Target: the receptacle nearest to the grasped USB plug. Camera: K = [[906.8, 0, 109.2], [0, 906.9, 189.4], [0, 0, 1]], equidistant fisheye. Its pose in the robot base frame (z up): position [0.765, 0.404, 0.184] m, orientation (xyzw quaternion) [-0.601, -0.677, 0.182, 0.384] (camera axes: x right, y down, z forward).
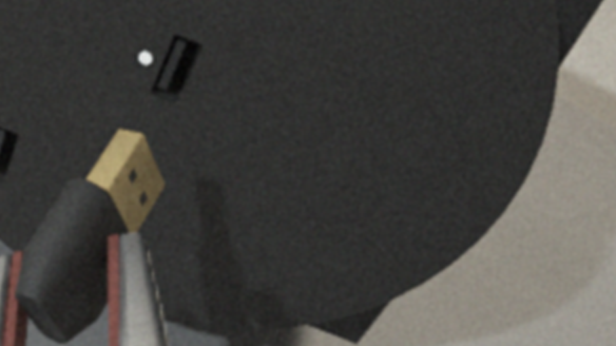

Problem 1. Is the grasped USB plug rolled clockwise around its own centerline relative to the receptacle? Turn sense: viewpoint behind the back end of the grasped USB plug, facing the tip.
No

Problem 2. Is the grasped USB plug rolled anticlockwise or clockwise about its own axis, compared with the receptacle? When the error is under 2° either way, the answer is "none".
Anticlockwise

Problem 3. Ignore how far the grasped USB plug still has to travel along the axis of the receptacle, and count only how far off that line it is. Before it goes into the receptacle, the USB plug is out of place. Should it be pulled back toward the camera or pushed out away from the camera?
Pulled back

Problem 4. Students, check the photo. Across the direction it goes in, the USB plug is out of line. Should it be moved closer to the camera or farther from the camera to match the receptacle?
Closer

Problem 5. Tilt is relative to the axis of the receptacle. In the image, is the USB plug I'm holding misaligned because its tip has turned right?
Yes

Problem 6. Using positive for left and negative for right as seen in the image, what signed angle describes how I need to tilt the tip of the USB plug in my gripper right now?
11°

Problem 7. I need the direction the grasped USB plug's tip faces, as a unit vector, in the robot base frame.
[-0.84, 0.39, 0.38]

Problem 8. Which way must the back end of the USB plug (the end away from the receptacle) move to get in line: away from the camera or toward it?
Toward it

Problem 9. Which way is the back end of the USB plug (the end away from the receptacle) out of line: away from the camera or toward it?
Away from the camera

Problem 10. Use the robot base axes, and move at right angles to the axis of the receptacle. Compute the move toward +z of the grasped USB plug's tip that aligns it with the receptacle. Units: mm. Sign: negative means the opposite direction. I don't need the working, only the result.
7.2

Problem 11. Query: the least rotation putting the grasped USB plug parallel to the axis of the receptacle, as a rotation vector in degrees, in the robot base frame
[-6, -22, 10]

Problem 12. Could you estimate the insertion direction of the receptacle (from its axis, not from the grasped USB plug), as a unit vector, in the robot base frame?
[-0.97, 0.26, 0.00]

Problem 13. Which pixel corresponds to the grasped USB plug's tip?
[142, 156]

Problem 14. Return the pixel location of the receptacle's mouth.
[176, 69]

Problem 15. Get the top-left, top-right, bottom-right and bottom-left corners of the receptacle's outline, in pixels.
[174, 33], [203, 45], [177, 104], [149, 93]

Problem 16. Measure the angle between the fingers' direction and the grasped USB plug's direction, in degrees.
32

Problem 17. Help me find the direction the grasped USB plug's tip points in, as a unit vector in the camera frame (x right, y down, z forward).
[0.48, -0.75, 0.46]

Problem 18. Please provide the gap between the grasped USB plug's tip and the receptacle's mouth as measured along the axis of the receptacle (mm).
15.6

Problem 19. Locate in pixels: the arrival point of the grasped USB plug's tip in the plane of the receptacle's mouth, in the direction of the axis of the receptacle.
[161, 103]

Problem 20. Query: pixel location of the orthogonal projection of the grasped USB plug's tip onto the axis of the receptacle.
[158, 121]
